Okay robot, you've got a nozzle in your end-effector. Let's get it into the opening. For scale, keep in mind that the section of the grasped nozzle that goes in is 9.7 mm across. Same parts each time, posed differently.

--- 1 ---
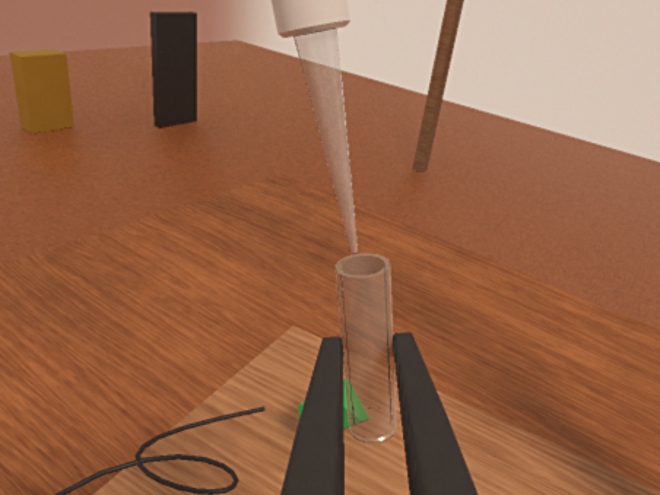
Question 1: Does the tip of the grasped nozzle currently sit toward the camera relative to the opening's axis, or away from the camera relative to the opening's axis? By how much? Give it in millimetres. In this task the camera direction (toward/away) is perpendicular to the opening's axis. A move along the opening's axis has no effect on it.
toward, 2.0 mm
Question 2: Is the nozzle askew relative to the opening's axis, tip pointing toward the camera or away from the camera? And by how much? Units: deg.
toward, 5°
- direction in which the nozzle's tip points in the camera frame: [0.17, 0.91, 0.37]

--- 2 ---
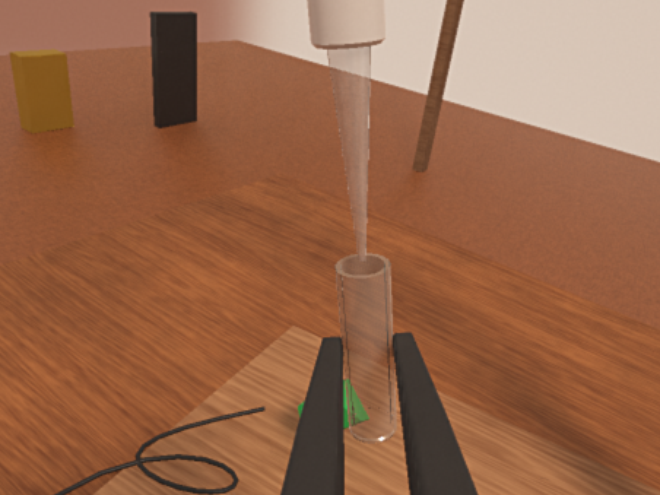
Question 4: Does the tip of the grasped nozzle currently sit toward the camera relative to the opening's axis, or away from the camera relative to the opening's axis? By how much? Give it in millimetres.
0.0 mm
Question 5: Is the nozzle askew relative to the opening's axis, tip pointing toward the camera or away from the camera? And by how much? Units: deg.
0°
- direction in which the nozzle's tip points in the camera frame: [0.07, 0.89, 0.46]

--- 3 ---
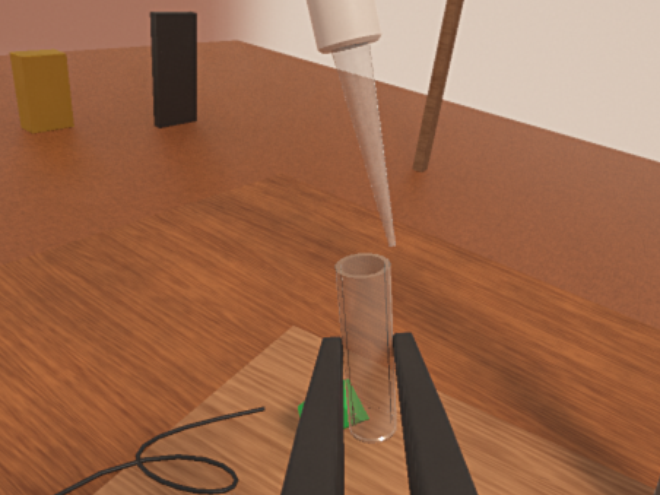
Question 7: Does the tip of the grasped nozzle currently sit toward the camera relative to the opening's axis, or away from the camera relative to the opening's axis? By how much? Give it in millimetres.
away, 9.6 mm
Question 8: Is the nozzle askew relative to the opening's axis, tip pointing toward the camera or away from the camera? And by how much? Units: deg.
toward, 9°
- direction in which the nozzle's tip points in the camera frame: [0.22, 0.93, 0.29]

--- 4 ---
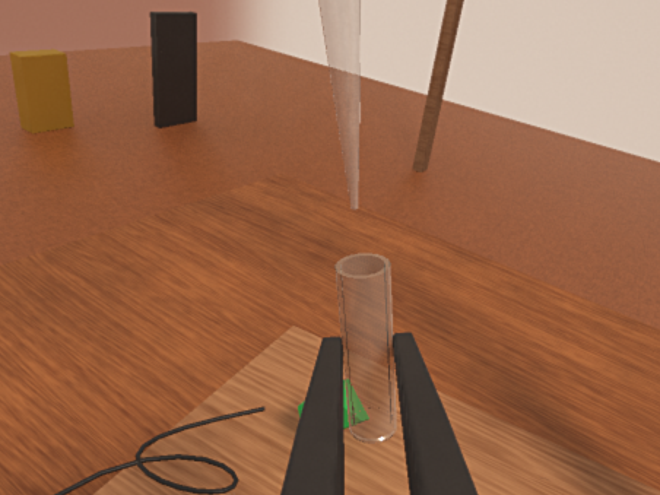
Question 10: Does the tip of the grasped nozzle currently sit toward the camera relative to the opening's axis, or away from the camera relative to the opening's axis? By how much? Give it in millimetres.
toward, 1.1 mm
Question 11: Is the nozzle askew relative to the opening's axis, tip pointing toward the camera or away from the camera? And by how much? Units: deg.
away, 1°
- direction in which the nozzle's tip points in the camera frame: [0.08, 0.88, 0.47]

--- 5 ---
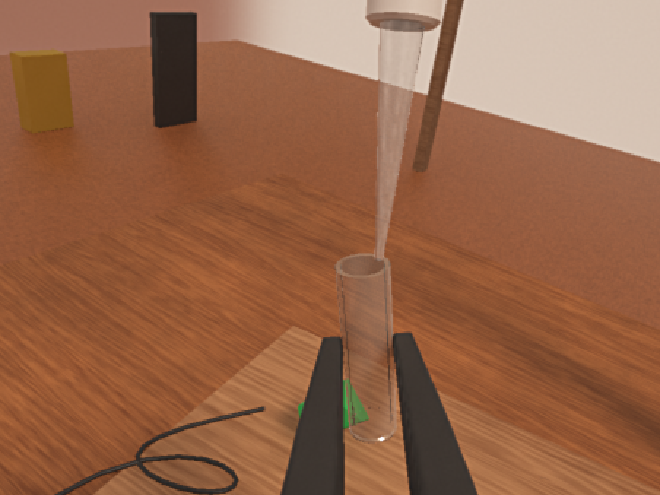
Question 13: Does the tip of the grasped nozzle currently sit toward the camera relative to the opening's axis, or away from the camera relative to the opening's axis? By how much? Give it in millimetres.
toward, 11.3 mm
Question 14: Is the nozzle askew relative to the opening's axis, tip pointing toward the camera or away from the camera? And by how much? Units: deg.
toward, 14°
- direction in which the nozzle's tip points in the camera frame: [-0.08, 0.97, 0.23]

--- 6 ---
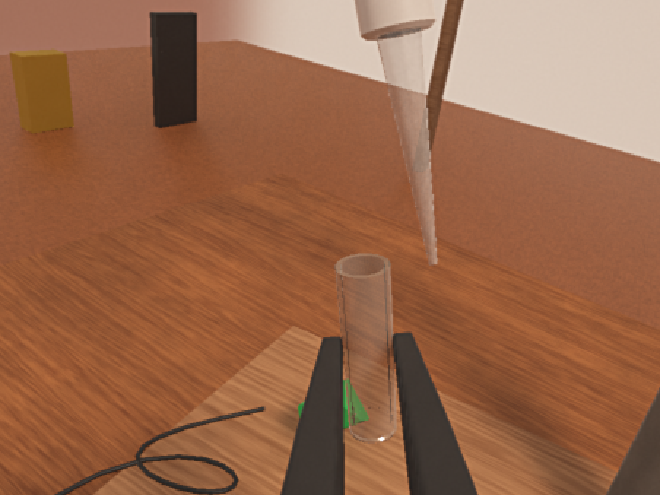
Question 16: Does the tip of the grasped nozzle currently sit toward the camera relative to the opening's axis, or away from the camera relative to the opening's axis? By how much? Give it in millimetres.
toward, 9.5 mm
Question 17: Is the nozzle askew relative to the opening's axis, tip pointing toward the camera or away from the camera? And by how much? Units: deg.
toward, 10°
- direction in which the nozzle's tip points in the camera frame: [0.19, 0.94, 0.27]

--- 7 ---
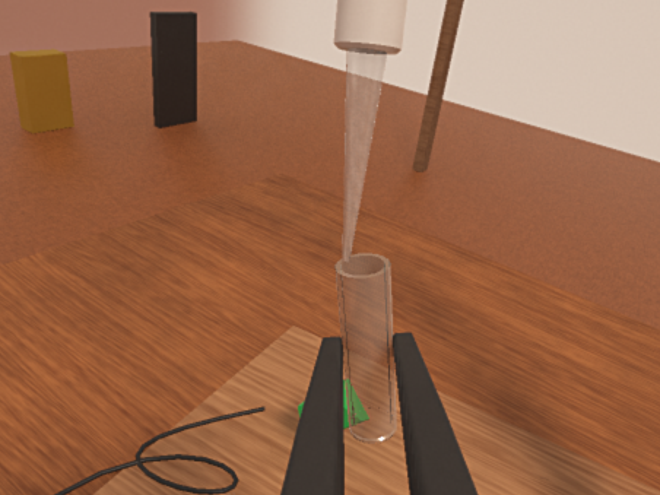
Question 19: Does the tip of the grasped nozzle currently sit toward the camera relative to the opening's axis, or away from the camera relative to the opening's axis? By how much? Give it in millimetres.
away, 2.5 mm
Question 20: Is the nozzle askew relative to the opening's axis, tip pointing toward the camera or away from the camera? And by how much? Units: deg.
toward, 10°
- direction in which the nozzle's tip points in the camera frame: [-0.10, 0.95, 0.29]

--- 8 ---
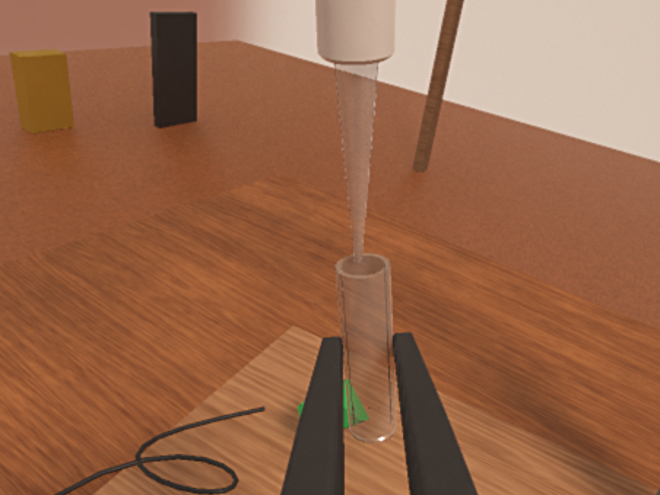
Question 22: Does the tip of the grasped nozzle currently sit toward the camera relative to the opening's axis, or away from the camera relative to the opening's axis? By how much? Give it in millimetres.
away, 2.2 mm
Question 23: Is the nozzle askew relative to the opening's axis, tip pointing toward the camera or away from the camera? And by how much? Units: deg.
away, 8°
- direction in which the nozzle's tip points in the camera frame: [0.02, 0.82, 0.57]
